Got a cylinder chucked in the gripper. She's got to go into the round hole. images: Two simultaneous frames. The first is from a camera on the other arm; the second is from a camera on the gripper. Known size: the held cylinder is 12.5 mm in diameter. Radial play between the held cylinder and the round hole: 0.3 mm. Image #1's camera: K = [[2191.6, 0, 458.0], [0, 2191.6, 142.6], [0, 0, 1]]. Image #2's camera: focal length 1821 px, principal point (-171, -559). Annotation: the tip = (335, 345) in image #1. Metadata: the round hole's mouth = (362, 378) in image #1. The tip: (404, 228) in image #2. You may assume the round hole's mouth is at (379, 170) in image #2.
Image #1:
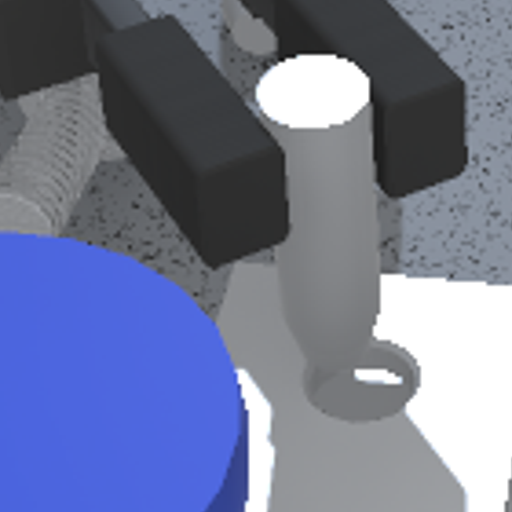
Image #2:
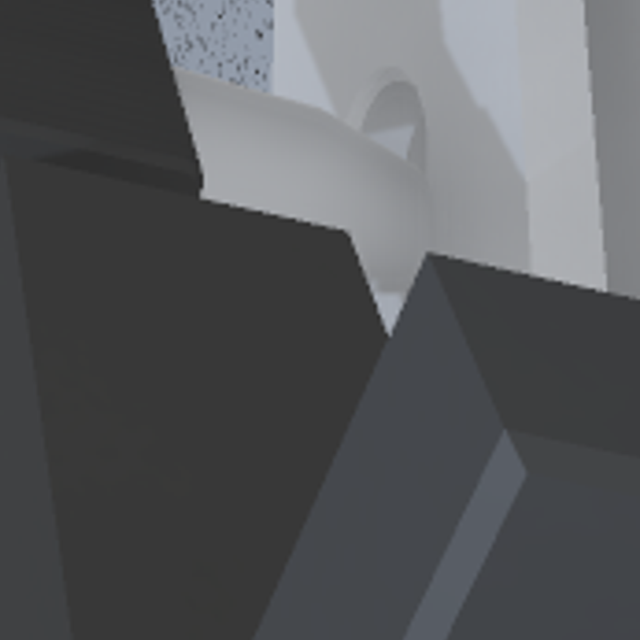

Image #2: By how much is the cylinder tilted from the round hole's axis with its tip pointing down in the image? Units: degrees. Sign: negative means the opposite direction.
3

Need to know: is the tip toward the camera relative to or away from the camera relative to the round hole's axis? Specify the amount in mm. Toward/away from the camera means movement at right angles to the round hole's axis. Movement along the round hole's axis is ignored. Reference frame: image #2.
Toward, 5 mm

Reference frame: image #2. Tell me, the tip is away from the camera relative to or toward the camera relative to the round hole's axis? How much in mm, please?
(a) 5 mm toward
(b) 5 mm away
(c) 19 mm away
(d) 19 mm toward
a
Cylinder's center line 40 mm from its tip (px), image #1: (314, 101)
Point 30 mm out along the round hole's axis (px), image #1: (352, 191)
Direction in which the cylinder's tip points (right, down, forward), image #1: [0.02, 0.75, 0.67]
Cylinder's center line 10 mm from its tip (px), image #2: (268, 190)
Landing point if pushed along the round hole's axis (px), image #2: (408, 229)
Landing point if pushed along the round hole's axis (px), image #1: (335, 347)
